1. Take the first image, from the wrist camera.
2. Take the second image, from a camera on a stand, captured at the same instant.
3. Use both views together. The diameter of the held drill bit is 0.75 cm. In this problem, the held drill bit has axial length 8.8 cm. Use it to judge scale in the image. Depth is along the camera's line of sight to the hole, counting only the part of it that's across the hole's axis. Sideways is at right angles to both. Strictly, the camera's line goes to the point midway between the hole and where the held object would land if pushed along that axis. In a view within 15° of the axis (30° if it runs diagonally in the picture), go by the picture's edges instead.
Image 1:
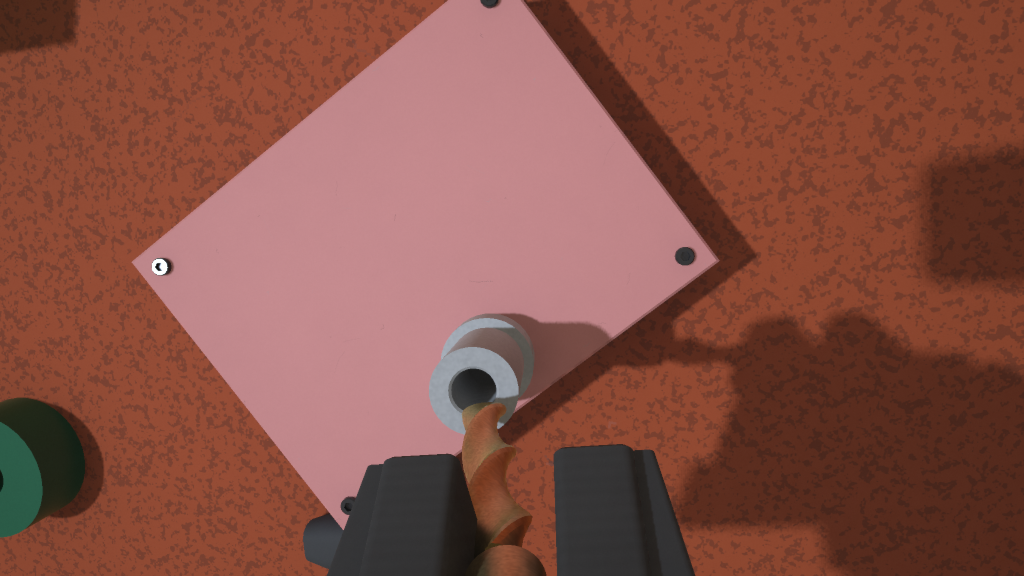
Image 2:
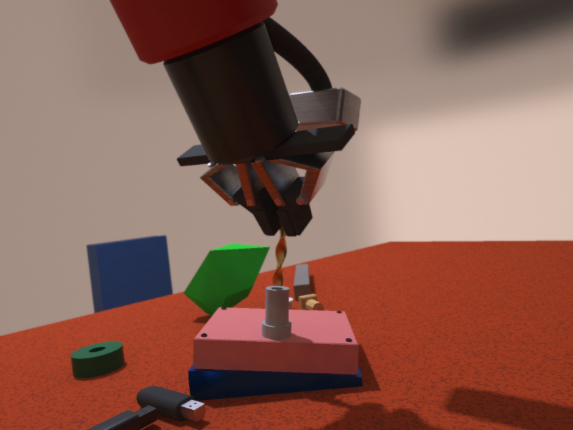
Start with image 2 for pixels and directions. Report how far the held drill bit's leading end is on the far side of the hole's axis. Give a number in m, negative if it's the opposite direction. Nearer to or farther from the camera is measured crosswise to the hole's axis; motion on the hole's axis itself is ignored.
-0.0034

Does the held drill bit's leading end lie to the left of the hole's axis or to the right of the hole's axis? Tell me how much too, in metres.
0.0001 m left

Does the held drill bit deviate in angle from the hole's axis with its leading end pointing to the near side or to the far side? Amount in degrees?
7 deg to the far side

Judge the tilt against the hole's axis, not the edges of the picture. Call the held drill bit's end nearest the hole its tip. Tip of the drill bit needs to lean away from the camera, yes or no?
No

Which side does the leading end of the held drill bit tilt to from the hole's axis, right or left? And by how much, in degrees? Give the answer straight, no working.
5 deg left

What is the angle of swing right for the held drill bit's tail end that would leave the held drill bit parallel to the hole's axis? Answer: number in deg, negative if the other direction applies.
-5
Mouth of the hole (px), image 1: [473, 391]
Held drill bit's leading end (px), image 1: [484, 412]
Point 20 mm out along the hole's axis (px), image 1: [456, 426]
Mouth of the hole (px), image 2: [277, 288]
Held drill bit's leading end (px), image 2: [277, 284]
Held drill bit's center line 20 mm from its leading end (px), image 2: [280, 254]
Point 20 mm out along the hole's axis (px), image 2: [278, 258]
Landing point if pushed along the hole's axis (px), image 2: [277, 289]
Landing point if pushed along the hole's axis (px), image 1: [486, 407]

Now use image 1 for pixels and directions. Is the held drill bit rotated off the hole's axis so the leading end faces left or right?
Left

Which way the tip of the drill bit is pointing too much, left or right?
It points too much to the left.
